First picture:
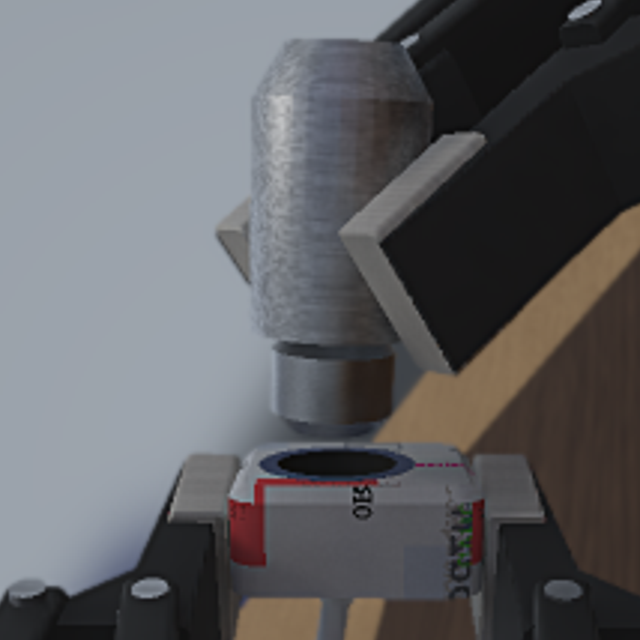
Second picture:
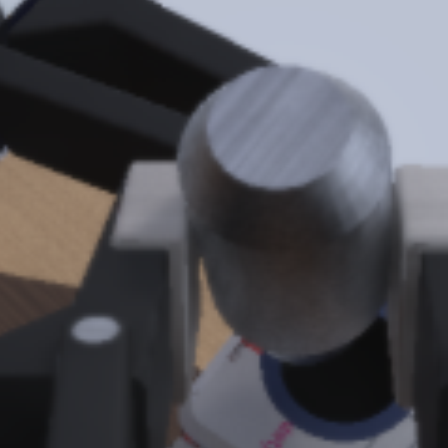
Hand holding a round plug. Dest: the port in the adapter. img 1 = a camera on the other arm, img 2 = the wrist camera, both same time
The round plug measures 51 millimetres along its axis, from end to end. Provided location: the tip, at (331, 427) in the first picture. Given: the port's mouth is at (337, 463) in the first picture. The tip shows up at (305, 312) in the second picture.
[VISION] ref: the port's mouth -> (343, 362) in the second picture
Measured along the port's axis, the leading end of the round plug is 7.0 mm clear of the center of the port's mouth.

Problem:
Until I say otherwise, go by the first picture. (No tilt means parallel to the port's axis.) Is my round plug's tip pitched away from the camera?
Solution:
Yes.
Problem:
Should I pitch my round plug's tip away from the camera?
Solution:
No.
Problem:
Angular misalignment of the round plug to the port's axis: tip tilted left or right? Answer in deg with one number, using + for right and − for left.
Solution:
-2
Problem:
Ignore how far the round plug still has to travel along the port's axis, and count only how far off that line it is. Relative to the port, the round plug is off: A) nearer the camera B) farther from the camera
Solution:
A
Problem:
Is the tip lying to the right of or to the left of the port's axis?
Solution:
left
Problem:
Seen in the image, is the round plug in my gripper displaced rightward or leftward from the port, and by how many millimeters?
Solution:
Leftward, 1 mm
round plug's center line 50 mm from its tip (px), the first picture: (344, 55)
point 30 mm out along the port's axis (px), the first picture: (336, 261)
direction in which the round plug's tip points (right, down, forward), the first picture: [-0.04, 0.95, 0.30]
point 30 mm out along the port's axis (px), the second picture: (352, 274)
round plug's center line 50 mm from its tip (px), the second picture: (280, 131)
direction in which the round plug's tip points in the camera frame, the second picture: [0.07, 0.47, 0.88]
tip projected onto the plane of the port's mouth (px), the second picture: (304, 331)
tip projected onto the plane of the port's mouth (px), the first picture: (331, 474)
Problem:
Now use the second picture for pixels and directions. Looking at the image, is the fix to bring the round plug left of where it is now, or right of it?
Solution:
The fix is to bring it right.
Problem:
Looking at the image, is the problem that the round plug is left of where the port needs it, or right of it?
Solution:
It's left of it.
